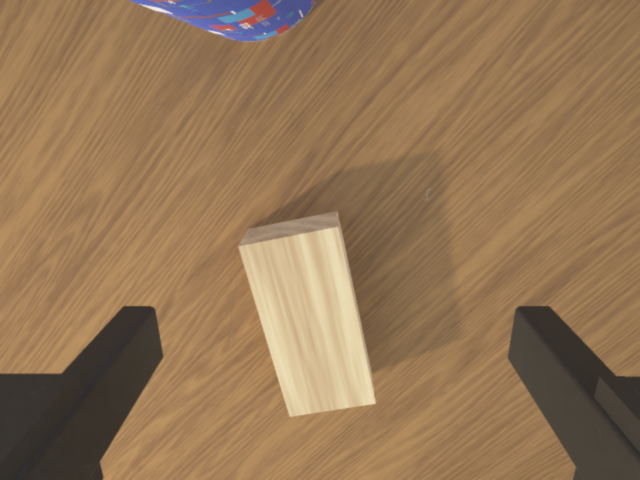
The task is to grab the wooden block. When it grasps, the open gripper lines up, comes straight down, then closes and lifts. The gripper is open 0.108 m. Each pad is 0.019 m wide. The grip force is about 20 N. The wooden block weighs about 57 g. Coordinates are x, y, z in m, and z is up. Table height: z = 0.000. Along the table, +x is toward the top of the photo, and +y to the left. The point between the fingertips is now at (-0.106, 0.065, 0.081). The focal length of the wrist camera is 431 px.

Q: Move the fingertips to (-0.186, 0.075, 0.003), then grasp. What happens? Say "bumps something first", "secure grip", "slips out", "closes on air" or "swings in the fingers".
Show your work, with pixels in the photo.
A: Open fingertips: (215, 379) and (414, 380)
Their height above the table: 0.003 m
Way in: clear.
The fingers overlap it by 0.020 m from their tips.
Width at the pads: 0.044 m
Once gripped, the pads press on it head-on.
Weight: about 57 g
Center of mass: (312, 317), 0.044 m horizontally from the middle of where it's gripped
The pads can hold that.
Answer: secure grip
